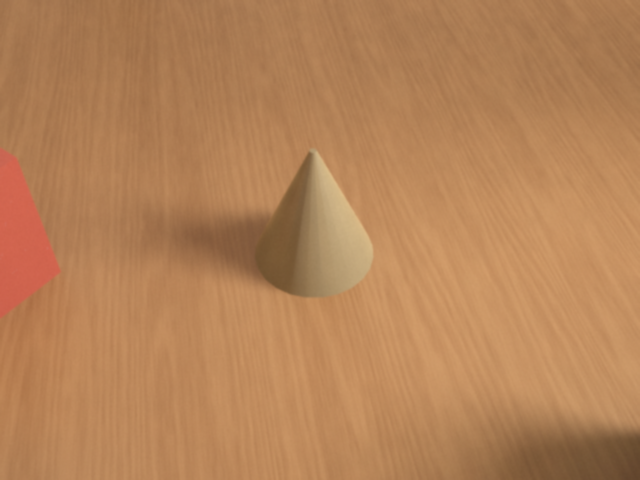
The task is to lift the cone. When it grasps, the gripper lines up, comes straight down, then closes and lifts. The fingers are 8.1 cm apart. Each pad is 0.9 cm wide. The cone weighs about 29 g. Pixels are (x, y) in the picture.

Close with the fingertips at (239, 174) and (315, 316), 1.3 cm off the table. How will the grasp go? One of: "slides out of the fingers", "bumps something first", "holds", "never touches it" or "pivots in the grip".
slides out of the fingers
